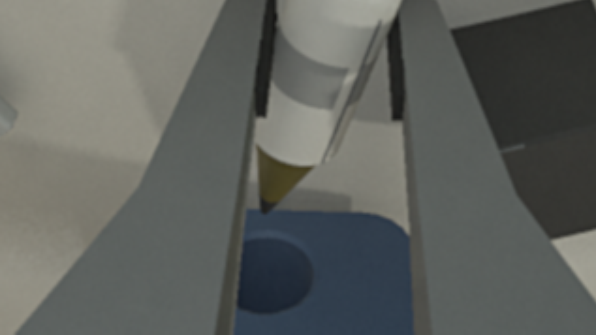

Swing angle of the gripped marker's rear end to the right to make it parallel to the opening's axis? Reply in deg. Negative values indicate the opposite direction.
-15
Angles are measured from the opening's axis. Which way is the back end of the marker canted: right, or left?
It's canted right.
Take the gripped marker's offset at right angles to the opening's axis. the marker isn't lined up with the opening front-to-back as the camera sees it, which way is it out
back, away from the camera
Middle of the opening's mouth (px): (265, 271)
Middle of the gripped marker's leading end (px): (264, 211)
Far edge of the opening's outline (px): (263, 234)
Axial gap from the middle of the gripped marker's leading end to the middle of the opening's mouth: 9.1 mm
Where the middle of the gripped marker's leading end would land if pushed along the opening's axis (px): (266, 242)
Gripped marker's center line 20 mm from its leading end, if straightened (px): (260, 130)
